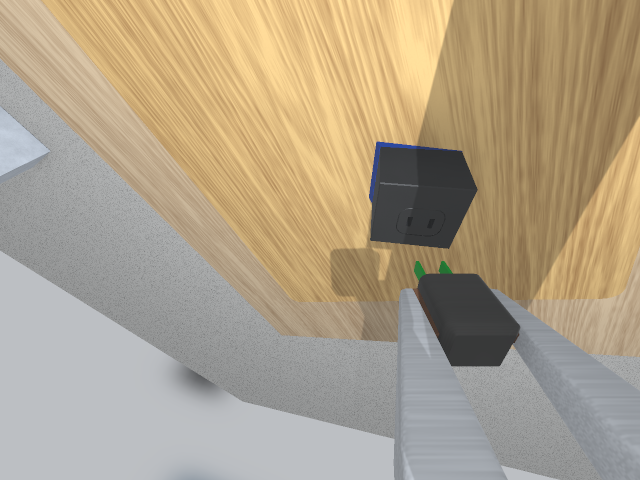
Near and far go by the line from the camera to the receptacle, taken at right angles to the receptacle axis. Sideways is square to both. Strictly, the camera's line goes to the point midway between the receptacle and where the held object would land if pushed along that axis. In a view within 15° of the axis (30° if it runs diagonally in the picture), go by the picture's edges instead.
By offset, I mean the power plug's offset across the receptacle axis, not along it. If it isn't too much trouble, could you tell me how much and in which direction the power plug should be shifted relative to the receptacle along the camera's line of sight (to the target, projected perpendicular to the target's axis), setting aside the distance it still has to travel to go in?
4 mm away from the camera
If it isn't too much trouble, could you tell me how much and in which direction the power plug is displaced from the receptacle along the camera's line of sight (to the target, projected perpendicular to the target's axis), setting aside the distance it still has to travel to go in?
4 mm toward the camera
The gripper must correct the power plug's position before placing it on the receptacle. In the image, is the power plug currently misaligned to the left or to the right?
To the right
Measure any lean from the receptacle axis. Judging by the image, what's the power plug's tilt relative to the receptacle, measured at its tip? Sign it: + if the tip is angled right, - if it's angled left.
-14°
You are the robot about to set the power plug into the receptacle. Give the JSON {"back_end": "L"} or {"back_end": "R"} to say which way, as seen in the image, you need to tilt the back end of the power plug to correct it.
{"back_end": "L"}
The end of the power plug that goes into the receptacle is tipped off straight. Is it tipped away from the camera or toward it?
away
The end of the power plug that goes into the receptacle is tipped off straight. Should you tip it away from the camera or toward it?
toward
